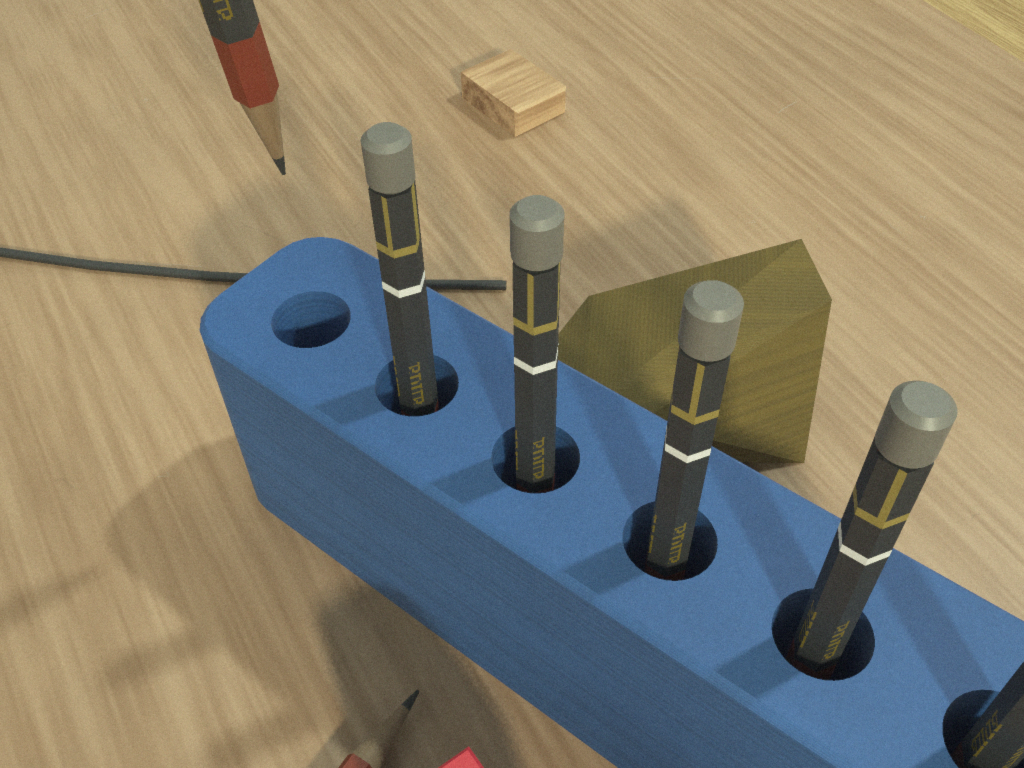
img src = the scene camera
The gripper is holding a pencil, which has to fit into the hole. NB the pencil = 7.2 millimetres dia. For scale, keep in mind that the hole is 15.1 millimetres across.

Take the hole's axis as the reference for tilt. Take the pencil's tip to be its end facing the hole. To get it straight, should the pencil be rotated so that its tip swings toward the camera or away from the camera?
Toward the camera
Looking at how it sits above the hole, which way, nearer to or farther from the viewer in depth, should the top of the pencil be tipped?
Away from the viewer
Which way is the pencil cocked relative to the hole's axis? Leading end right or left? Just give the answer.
right
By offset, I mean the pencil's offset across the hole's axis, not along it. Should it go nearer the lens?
Yes
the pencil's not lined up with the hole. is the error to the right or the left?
to the right
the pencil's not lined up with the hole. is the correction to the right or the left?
to the left
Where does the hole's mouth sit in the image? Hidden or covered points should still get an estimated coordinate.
(311, 319)
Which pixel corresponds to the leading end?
(283, 173)
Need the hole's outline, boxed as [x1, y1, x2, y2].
[271, 291, 350, 348]
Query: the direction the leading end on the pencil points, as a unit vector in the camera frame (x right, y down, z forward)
[0.06, 0.55, 0.83]
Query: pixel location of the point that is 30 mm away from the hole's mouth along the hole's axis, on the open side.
(283, 194)
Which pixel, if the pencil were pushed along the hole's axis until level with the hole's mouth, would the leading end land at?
(315, 315)
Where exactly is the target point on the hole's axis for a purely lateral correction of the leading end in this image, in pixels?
(278, 176)
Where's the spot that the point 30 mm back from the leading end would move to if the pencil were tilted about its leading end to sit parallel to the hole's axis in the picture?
(247, 7)
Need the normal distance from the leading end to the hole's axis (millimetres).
1 mm
